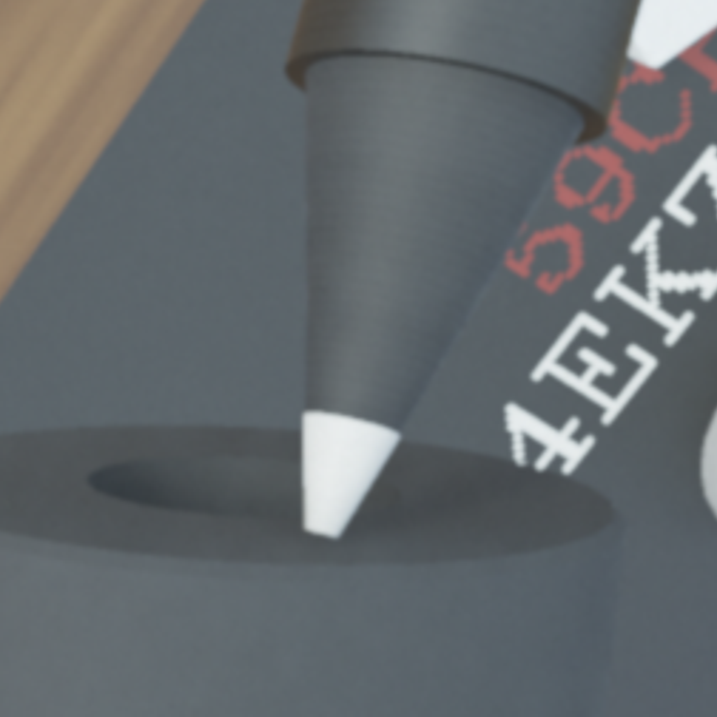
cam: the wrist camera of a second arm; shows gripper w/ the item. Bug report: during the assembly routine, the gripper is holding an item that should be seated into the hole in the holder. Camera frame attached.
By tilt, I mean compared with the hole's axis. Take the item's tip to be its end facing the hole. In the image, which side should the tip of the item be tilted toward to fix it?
Right
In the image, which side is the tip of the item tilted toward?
Left
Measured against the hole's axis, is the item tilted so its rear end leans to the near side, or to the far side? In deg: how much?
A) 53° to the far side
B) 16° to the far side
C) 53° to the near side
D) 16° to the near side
B
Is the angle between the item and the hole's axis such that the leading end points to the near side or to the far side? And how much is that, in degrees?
16° to the near side
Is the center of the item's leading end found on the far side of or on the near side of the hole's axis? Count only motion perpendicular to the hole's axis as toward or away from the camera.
near side
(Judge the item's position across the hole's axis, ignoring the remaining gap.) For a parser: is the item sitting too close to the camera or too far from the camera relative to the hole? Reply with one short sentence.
It is too close to the camera.
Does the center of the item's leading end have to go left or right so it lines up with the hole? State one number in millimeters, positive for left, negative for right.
+2
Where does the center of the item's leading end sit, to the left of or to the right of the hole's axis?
right
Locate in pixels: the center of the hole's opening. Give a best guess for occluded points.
x=241, y=485
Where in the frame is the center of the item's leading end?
x=321, y=532
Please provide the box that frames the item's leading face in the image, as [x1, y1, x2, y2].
[305, 529, 337, 536]
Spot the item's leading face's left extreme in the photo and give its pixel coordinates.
x=305, y=529
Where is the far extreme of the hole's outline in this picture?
x=246, y=457
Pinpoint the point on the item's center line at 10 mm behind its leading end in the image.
x=416, y=193
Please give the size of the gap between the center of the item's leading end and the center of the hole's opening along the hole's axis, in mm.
0
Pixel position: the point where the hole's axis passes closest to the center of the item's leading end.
x=242, y=476
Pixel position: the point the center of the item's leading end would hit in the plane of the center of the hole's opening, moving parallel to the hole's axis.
x=320, y=542
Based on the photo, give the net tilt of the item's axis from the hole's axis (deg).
19
